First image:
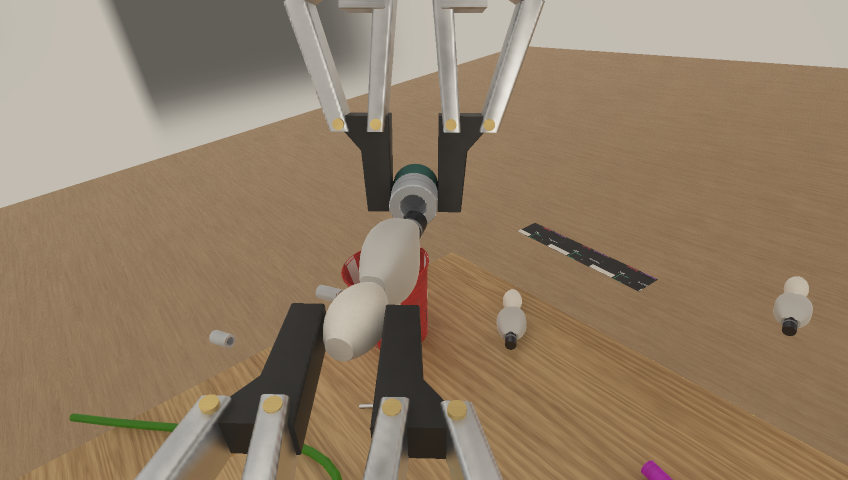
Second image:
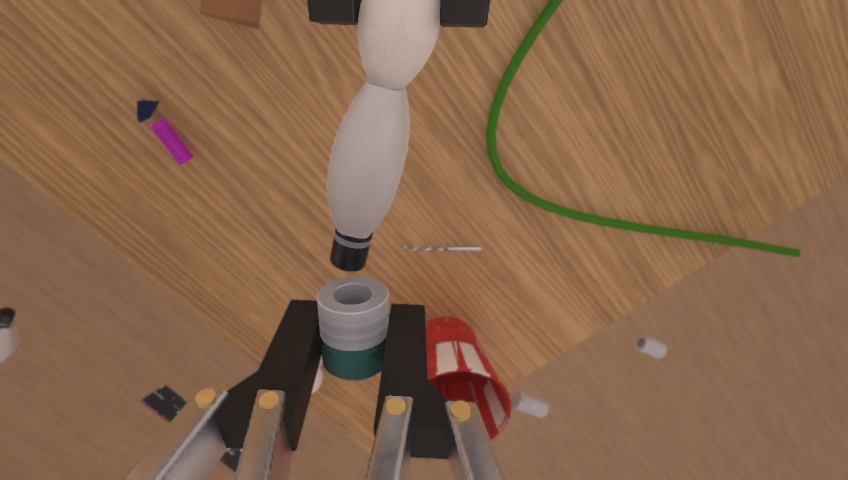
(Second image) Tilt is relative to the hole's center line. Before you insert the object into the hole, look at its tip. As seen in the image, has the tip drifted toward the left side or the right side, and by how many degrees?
The left side, 13 degrees
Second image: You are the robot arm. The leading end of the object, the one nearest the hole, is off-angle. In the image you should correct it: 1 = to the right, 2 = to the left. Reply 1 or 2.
1
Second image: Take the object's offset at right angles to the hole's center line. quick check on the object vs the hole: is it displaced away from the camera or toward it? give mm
away from the camera, 2 mm
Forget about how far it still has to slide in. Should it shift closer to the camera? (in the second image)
Yes
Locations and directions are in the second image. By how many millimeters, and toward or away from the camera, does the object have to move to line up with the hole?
2 mm toward the camera.
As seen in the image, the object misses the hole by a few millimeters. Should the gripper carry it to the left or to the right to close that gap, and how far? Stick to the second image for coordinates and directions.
To the right, 1 mm
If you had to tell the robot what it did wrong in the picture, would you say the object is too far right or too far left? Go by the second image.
I'd say it's too far left.
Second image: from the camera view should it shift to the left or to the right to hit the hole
to the right
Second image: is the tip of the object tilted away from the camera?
yes
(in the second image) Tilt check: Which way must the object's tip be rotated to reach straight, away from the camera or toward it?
The tip must be rotated 2° toward the camera.
